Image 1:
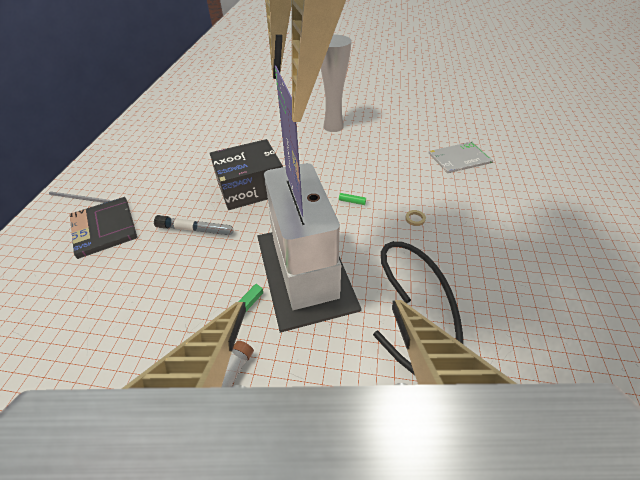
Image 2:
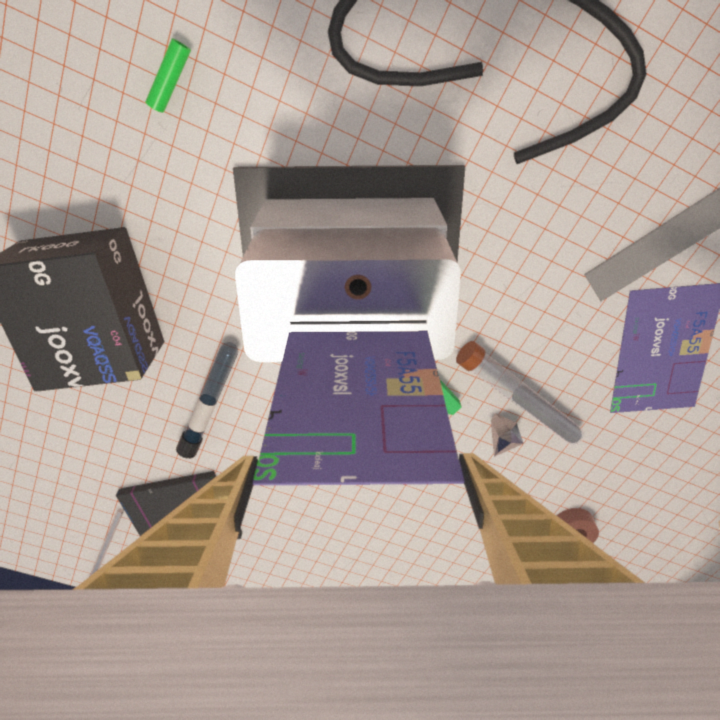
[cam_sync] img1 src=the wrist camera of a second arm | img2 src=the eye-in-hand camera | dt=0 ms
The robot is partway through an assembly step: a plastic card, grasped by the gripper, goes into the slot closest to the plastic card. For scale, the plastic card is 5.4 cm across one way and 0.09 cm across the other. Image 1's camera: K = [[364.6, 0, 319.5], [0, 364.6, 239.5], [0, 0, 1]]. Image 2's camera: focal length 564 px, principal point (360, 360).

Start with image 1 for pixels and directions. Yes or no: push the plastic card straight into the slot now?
Yes. It's lined up and straight, so slide it straight in.
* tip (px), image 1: (294, 193)
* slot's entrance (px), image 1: (294, 201)
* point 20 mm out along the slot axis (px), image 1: (293, 181)
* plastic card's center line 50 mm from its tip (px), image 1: (288, 136)
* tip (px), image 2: (358, 331)
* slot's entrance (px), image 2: (358, 322)
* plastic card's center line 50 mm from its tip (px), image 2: (358, 404)
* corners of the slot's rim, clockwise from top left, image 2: (292, 321), (424, 320), (424, 323), (292, 324)
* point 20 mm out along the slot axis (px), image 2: (358, 346)
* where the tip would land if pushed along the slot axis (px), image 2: (358, 322)
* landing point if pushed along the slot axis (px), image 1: (294, 201)
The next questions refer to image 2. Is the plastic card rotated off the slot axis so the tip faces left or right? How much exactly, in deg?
right, 0.3 deg
